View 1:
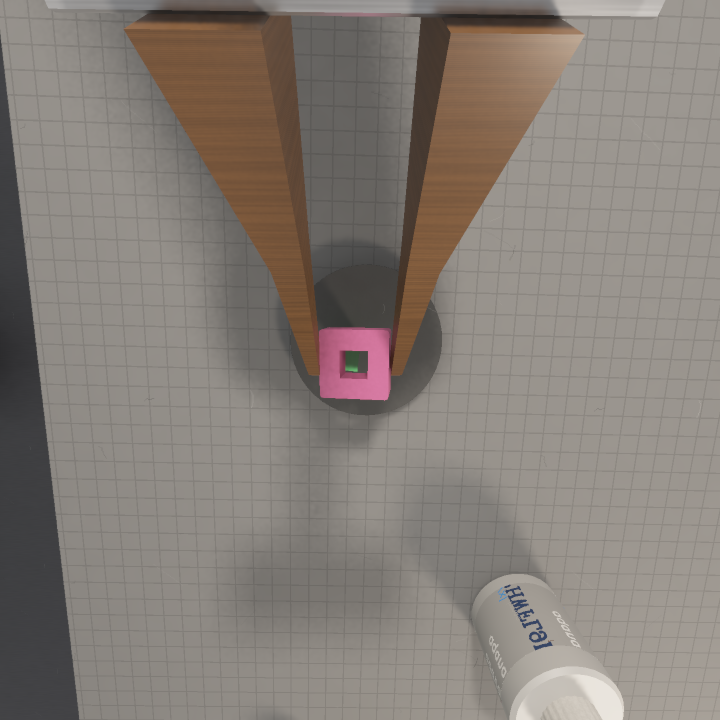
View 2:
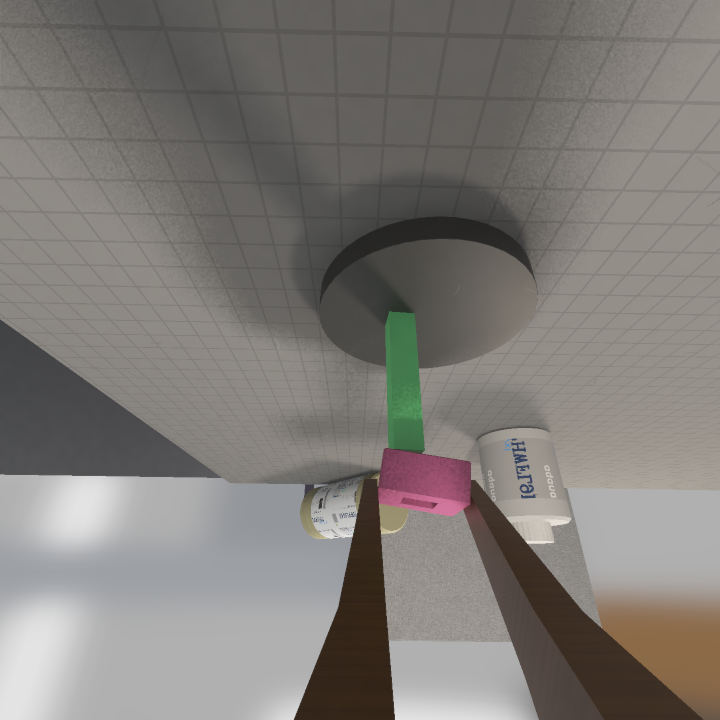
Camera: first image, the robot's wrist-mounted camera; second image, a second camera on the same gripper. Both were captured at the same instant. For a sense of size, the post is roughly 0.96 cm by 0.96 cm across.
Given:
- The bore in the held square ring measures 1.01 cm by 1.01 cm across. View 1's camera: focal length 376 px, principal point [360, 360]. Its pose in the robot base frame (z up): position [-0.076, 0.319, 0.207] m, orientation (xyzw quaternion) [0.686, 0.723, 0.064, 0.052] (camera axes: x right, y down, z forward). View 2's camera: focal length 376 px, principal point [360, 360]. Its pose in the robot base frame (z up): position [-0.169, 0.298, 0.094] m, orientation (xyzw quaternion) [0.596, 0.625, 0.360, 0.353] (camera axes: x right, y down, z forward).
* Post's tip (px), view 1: [346, 358]
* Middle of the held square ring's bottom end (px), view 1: [358, 360]
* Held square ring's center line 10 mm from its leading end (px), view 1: [354, 364]
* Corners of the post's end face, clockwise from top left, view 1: [335, 345], [359, 347], [357, 371], [333, 369]
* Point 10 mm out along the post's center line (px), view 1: [345, 362]
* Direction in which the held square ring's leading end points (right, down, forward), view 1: [0.14, -0.15, 0.98]
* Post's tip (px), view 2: [406, 453]
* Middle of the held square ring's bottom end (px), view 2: [421, 465]
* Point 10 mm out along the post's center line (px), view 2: [407, 486]
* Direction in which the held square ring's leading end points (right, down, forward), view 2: [0.17, -0.85, 0.49]
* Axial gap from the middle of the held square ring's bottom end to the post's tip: 4 mm
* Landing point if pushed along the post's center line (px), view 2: [420, 454]
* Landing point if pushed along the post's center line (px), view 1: [358, 358]
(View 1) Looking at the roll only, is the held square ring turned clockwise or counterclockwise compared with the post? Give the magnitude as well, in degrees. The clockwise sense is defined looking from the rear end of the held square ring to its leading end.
6° counterclockwise
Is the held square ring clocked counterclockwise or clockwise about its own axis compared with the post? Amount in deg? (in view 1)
6° counterclockwise
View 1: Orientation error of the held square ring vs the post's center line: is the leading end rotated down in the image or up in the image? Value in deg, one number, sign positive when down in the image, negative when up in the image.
1
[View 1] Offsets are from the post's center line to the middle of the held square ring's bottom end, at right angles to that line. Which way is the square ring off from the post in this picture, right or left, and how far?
Right, 5 mm
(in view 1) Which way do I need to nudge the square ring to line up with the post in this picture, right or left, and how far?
Left, 5 mm
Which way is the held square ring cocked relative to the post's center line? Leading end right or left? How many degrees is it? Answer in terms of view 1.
9° right
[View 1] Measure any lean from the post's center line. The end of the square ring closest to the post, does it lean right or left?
It leans right.
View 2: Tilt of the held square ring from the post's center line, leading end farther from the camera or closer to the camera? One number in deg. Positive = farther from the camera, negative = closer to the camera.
2
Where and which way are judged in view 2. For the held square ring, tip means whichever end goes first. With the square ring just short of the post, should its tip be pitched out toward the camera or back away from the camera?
Out toward the camera
